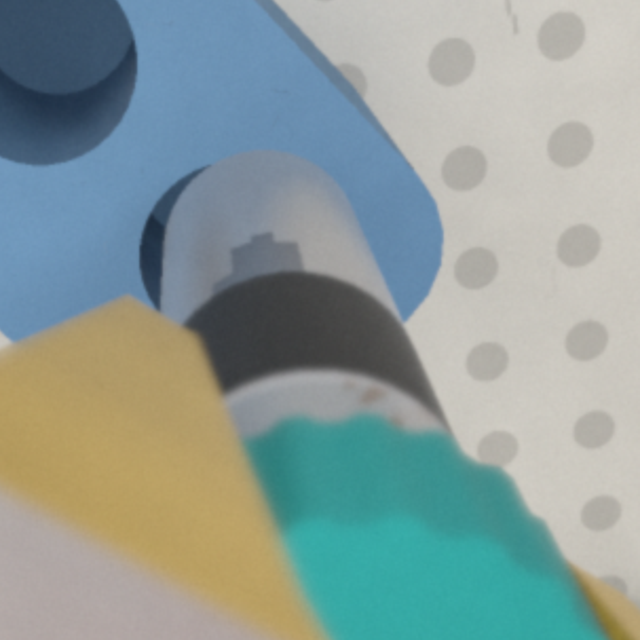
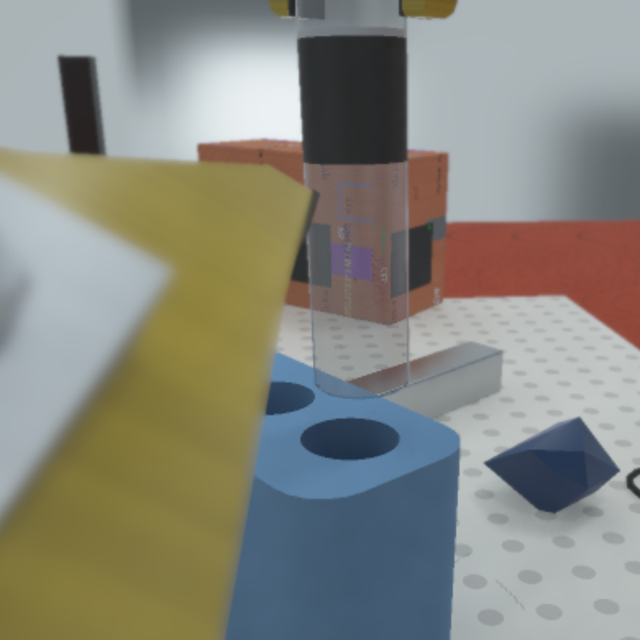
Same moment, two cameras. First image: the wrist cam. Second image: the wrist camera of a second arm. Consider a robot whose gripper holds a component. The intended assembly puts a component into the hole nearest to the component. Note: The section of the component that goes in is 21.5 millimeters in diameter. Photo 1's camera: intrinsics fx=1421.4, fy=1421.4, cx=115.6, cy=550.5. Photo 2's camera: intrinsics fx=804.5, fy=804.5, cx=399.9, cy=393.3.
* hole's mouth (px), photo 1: (233, 256)
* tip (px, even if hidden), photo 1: (260, 246)
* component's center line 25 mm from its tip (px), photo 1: (272, 314)
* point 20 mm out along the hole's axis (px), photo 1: (244, 310)
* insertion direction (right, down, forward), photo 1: [0.01, -0.47, 0.88]
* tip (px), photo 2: (362, 384)
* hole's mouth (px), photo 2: (350, 437)
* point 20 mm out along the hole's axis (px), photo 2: (349, 354)
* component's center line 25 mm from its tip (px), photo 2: (358, 275)
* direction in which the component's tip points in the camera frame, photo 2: [0.01, 0.94, 0.35]
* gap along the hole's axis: 11.4 mm
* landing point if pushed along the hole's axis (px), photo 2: (361, 430)
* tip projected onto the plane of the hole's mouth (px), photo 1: (253, 219)
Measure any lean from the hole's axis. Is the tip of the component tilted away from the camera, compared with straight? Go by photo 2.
No
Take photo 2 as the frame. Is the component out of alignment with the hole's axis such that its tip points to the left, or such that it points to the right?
right
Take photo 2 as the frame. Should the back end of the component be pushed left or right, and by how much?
Right, 2°
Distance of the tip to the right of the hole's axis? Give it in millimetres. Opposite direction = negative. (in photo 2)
2.7
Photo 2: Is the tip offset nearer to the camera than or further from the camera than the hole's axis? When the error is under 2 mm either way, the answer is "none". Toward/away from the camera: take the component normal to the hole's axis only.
further
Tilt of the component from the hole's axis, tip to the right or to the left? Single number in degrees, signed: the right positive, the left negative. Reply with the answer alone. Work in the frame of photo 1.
1
